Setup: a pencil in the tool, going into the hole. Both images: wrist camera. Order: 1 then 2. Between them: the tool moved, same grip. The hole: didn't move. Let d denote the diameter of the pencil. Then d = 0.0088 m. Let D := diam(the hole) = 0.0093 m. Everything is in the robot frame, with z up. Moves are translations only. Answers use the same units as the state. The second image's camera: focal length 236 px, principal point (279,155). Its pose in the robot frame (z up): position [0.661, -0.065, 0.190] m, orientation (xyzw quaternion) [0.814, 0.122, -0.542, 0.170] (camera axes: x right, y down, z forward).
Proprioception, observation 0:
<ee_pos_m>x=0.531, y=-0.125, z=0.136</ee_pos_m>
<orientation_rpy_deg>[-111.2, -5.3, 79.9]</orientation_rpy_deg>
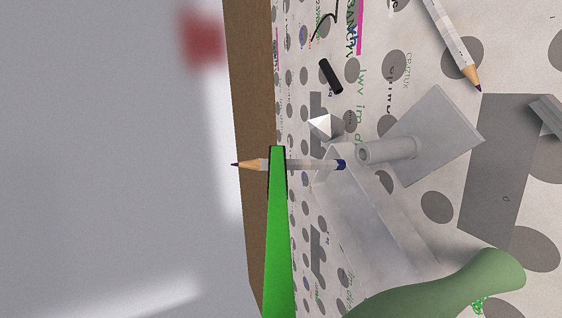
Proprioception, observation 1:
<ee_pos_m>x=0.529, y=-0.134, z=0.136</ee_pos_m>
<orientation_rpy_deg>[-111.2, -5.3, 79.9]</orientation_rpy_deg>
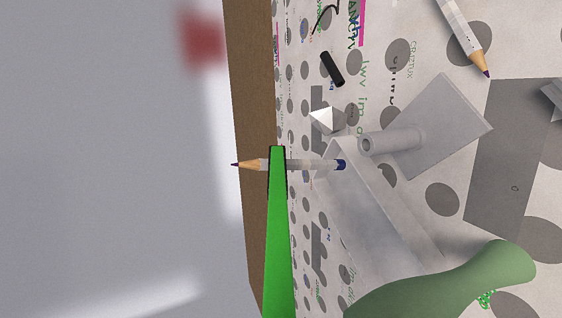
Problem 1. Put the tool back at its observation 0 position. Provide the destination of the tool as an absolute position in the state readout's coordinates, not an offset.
x=0.531, y=-0.125, z=0.136
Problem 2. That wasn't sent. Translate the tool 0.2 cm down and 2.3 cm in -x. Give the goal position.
x=0.506, y=-0.134, z=0.134
